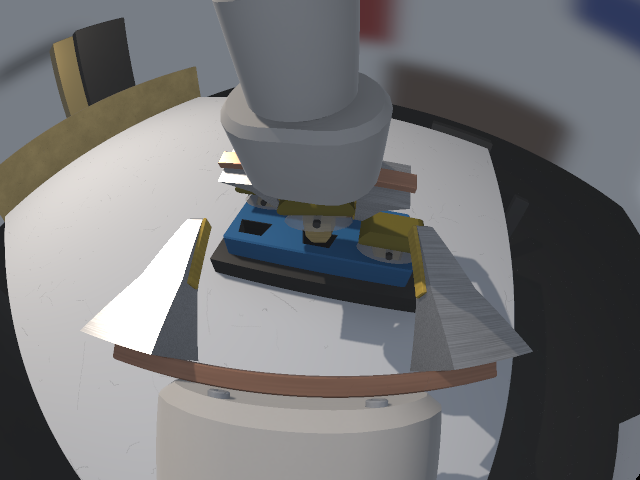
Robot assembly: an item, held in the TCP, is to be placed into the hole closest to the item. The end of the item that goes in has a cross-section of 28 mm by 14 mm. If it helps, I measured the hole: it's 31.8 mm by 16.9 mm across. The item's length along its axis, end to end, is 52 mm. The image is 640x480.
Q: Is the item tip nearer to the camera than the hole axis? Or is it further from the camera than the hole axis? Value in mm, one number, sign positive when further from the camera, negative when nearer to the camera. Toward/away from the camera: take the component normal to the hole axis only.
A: -4.0
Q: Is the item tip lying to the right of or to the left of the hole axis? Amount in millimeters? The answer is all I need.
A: Right, 1.1 mm
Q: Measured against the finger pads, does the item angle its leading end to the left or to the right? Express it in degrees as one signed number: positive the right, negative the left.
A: 4
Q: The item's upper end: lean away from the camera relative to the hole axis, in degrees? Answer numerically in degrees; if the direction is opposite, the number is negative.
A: 0
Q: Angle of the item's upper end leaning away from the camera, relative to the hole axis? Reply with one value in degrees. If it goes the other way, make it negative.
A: 0
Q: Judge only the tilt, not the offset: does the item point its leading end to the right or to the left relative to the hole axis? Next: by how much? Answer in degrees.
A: Right, 4°
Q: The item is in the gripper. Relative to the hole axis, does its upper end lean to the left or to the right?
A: Left
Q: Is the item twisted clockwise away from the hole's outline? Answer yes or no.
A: No
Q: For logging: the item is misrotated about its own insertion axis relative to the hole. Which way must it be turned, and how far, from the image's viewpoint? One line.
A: clockwise 9 degrees
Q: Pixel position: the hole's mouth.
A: x=317, y=238
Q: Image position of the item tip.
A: x=319, y=239
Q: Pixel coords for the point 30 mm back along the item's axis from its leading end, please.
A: x=317, y=212
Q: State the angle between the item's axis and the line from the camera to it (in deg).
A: 46°
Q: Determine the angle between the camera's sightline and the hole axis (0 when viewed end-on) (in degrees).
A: 45°
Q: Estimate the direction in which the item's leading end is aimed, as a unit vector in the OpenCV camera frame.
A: [0.07, 0.72, 0.69]
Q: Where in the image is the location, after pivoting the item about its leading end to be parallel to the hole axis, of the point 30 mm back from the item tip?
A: x=320, y=212
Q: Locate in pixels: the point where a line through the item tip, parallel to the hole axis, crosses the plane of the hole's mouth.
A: x=319, y=242
